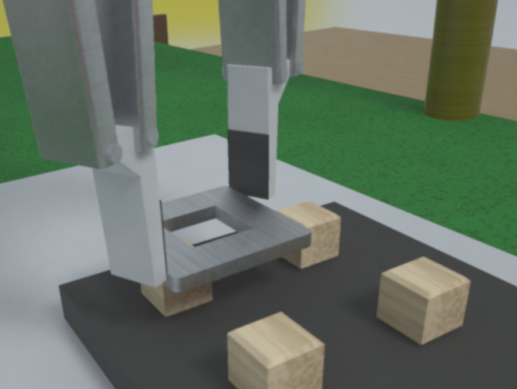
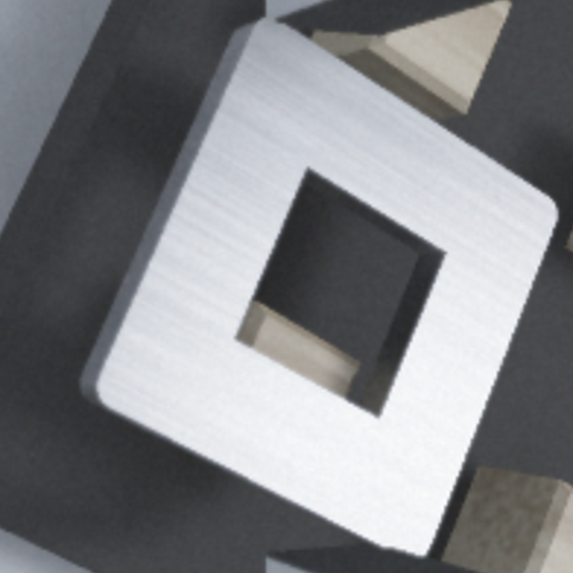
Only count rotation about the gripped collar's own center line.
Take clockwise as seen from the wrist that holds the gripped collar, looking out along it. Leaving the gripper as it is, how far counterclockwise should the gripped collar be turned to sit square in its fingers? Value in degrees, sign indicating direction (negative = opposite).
26

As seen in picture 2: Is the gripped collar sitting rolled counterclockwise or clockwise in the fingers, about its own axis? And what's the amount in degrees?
26 deg clockwise

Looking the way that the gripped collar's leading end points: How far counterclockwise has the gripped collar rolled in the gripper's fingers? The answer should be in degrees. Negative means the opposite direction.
-26
